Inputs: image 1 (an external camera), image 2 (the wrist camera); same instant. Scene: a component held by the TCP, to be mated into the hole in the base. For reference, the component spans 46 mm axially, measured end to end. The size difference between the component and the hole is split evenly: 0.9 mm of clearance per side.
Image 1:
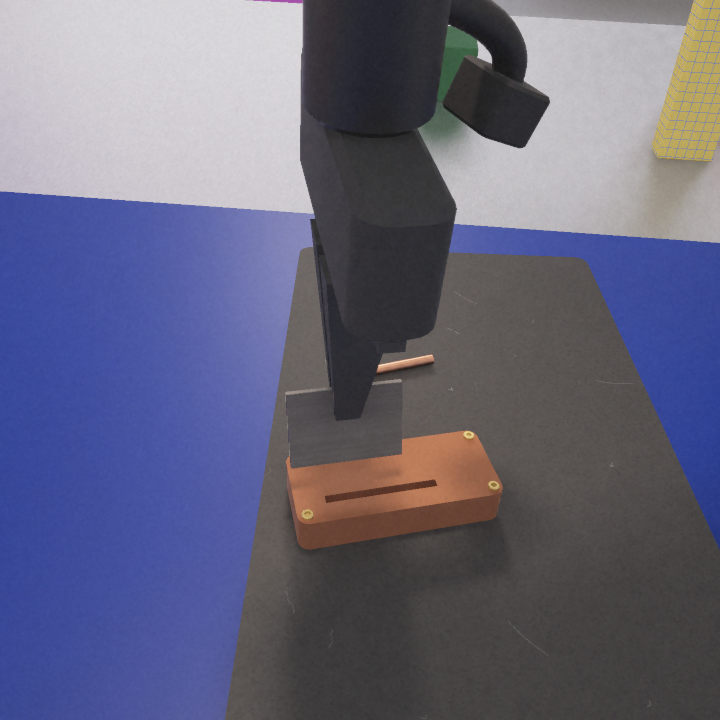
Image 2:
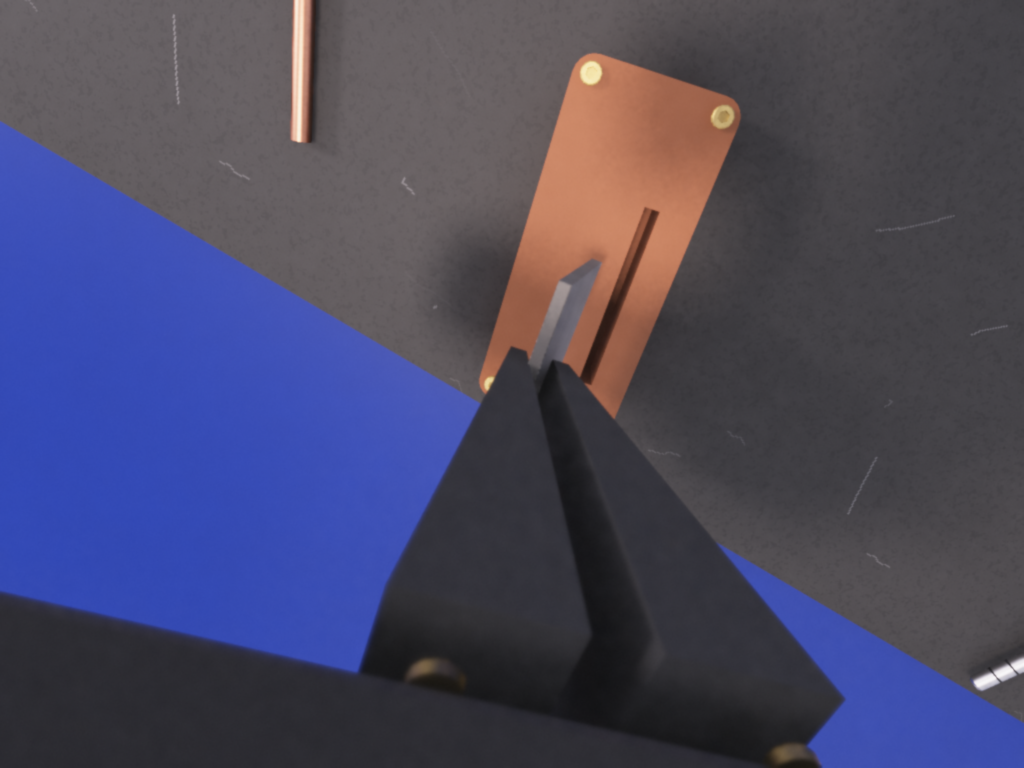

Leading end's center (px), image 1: x=346, y=459
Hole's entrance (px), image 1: x=381, y=490
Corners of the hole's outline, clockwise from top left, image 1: x=324, y=495, x=434, y=479, x=437, y=485, x=326, y=502
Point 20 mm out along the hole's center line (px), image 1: x=383, y=465
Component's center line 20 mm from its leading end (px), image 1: x=345, y=428
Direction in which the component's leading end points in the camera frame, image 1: [0.02, 0.89, 0.45]
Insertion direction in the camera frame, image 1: [-0.04, 0.79, 0.61]
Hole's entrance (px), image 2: x=616, y=301
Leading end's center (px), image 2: x=562, y=349
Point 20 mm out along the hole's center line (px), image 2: x=620, y=317
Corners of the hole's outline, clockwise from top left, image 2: x=644, y=206, x=659, y=211, x=591, y=385, x=578, y=381
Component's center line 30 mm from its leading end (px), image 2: x=538, y=376
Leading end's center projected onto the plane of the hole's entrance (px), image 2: x=563, y=336
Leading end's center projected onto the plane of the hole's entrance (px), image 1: x=346, y=478
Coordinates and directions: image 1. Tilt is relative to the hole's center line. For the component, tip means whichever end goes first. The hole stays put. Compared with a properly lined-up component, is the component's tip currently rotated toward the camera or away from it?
The tip is rotated 11° toward the camera.
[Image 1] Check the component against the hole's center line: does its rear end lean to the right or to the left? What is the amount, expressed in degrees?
Left, 3°
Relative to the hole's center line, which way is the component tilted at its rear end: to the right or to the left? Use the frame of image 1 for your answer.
Left
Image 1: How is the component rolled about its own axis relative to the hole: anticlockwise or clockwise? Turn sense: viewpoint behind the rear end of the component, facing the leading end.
Clockwise
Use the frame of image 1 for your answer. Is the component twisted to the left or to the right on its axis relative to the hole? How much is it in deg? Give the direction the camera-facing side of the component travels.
Left, 2°
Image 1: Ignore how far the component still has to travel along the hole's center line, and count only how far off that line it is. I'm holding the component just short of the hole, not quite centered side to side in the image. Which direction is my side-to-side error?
Leftward.
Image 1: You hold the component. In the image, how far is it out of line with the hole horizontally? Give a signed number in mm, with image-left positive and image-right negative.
+20 mm
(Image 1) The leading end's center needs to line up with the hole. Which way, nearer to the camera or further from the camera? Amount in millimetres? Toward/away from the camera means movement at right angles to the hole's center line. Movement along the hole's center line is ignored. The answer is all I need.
Nearer, 8 mm
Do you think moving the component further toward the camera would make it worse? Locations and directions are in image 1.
No
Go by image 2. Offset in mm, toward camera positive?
-11 mm
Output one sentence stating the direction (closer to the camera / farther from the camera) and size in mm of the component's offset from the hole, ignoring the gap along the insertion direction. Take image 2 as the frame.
The component is 11 mm farther from the camera.
